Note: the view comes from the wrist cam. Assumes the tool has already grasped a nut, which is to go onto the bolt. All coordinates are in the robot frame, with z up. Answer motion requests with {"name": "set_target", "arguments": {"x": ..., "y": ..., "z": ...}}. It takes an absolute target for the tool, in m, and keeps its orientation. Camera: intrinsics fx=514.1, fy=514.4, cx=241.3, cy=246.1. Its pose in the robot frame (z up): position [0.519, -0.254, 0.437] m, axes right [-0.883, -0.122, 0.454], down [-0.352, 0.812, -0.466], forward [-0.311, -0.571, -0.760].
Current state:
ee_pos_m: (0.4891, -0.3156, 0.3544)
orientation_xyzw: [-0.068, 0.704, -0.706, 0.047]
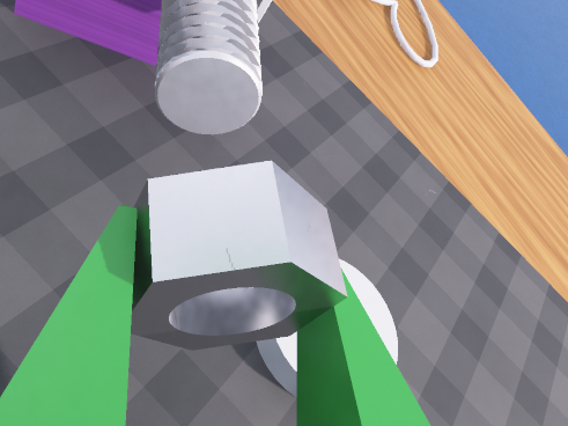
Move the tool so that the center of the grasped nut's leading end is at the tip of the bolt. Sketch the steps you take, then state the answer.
Now at (0.4891, -0.3156, 0.3544)
Move by (0.0111, -0.0231, 0.0089)
x: 0.4891 + 0.0111 = 0.5002
y: -0.3156 - 0.0231 = -0.3387
z: 0.3544 + 0.0089 = 0.3633
Answer: {"name": "set_target", "arguments": {"x": 0.5002, "y": -0.3387, "z": 0.3633}}

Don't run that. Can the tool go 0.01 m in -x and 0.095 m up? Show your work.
Now at (0.4891, -0.3156, 0.3544)
Move by (-0.0100, 0.0000, 0.0950)
x: 0.4891 - 0.0100 = 0.4791
y: -0.3156 + 0.0000 = -0.3156
z: 0.3544 + 0.0950 = 0.4494
Answer: {"name": "set_target", "arguments": {"x": 0.4791, "y": -0.3156, "z": 0.4494}}
